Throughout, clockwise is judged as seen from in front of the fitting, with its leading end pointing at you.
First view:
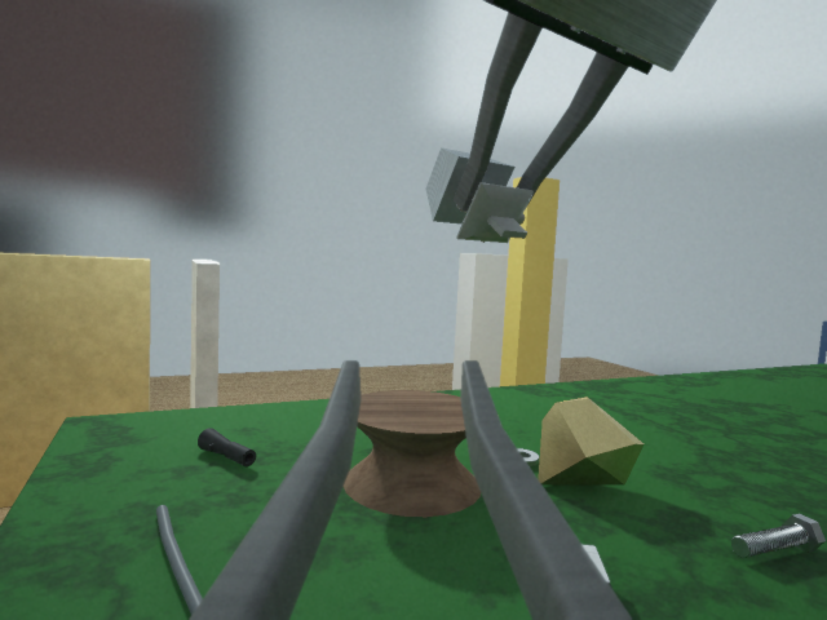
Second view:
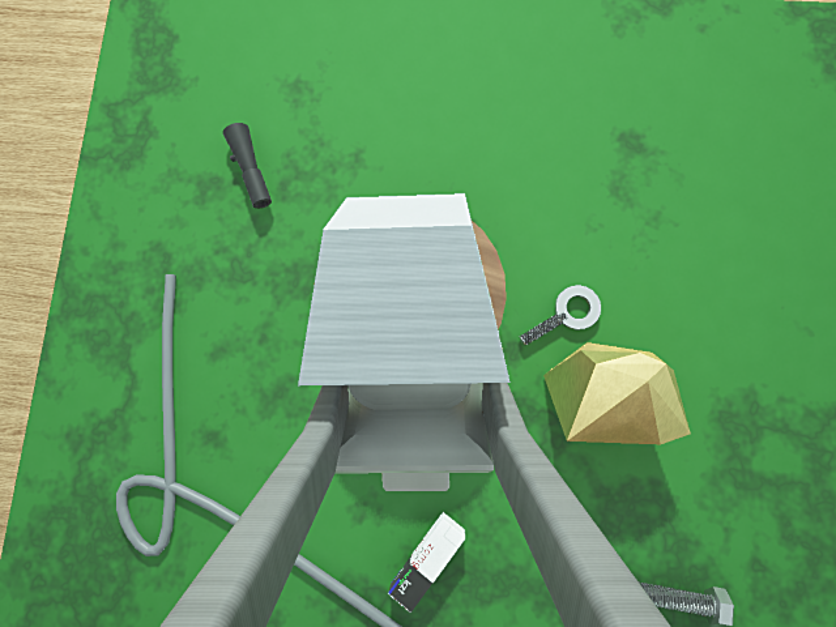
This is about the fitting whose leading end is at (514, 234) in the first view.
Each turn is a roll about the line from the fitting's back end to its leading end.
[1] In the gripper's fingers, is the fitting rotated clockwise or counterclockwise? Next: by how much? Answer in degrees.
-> Counterclockwise, 2°
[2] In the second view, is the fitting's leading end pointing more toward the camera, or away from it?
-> Away
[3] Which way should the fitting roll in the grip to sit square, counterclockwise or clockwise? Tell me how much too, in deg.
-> Clockwise, 2°
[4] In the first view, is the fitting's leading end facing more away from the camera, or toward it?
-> Toward
